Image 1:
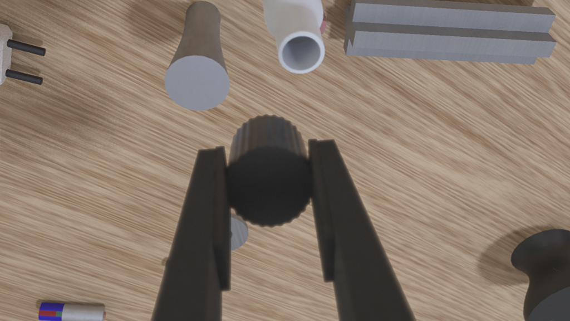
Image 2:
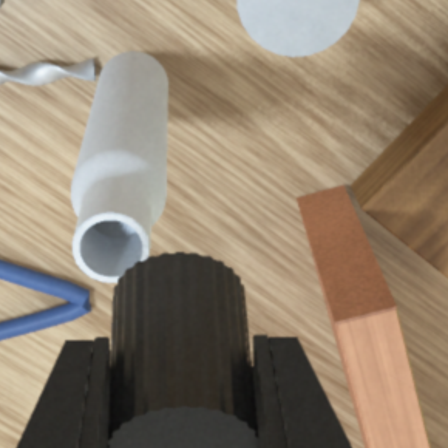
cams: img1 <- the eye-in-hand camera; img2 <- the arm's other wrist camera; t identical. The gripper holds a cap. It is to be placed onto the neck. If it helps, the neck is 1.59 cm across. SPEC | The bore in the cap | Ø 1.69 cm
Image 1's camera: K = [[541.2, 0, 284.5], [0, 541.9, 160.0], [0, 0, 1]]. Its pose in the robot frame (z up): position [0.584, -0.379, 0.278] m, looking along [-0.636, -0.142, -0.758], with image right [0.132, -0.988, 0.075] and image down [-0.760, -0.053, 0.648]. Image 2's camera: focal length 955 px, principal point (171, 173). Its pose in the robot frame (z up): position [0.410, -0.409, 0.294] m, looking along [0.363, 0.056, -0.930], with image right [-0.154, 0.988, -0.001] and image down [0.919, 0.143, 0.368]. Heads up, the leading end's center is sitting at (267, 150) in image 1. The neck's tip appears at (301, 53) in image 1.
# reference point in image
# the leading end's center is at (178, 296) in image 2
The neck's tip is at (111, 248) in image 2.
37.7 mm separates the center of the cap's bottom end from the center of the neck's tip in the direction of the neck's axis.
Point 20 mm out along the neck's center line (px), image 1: (307, 86)
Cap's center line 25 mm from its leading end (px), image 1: (269, 182)
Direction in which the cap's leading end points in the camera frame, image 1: [-0.04, -0.34, 0.94]
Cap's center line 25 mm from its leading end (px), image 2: (182, 430)
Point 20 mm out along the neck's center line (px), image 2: (104, 296)
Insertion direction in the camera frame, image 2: [0.00, -0.37, 0.93]
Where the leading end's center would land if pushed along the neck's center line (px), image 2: (177, 204)
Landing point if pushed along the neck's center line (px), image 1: (262, 81)
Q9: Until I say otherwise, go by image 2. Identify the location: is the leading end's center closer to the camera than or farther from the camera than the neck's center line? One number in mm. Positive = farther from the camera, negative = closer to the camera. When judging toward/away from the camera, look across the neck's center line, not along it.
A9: -10.7
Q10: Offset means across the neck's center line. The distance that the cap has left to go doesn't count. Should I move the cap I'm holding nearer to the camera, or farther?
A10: I should move it farther.
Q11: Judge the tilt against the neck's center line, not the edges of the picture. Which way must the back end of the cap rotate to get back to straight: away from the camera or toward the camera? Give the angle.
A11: Toward the camera, 21°
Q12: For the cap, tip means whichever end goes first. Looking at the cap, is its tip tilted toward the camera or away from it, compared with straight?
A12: toward
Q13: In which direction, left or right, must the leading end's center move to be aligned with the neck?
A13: Left
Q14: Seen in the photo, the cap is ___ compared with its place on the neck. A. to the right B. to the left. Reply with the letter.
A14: A
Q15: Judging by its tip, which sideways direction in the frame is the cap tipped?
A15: Left
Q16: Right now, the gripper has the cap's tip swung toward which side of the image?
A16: Left
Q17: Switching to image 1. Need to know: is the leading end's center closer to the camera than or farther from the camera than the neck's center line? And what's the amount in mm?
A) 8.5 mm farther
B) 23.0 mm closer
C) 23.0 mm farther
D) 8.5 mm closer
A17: A
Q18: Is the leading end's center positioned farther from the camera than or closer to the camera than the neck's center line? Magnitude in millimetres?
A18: Farther, 8.5 mm
